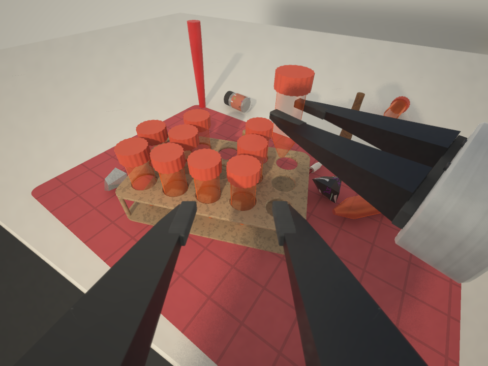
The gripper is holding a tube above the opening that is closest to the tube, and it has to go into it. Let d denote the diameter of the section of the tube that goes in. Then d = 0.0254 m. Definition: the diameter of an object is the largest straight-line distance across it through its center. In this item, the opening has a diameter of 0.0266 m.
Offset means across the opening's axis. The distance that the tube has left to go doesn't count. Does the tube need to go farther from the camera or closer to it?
Closer to the camera, by 5 mm.
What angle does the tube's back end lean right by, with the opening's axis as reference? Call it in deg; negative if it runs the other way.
0
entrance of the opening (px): (283, 182)
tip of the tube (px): (281, 155)
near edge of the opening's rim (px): (282, 190)
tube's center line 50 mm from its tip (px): (288, 111)
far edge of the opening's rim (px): (284, 175)
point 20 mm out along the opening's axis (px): (285, 169)
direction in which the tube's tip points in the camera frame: [-0.02, 0.72, 0.69]
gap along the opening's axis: 33 mm
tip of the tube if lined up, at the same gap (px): (287, 159)
